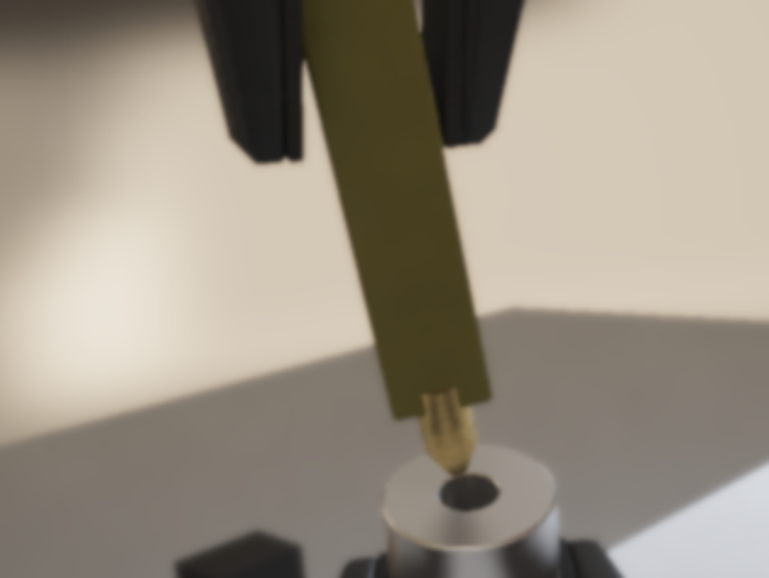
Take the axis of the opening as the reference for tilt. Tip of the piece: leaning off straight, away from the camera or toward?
Away

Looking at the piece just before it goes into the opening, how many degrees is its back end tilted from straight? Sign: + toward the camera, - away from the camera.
+3.6°

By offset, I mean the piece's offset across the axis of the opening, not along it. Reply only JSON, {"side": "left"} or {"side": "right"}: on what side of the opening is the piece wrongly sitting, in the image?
{"side": "left"}

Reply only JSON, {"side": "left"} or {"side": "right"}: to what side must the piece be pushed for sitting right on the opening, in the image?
{"side": "right"}

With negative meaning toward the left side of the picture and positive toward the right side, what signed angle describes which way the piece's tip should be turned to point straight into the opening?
-6.6°

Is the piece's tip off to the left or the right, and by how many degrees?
The right, 6.6°
